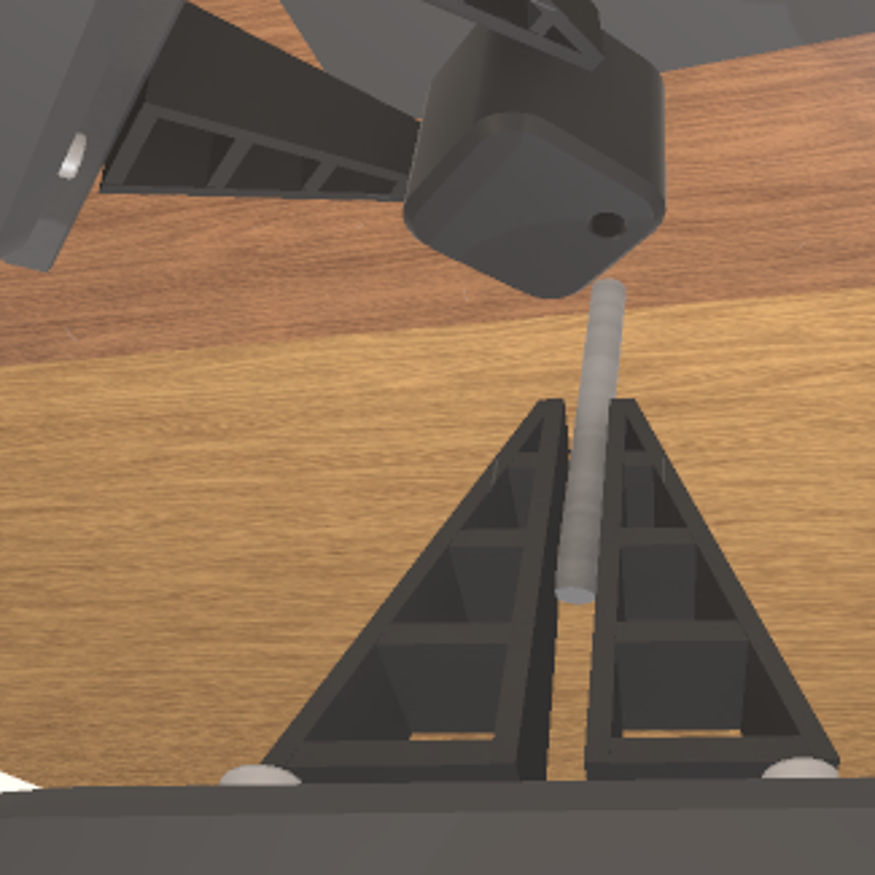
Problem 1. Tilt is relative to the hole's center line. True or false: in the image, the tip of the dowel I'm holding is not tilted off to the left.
True
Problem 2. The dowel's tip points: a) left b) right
b
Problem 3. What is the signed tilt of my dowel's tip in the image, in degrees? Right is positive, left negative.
3°
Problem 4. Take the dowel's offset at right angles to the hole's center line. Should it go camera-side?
Yes.
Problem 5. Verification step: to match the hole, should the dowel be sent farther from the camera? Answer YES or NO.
NO
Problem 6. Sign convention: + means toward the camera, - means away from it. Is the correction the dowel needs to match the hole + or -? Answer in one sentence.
The correction is +.
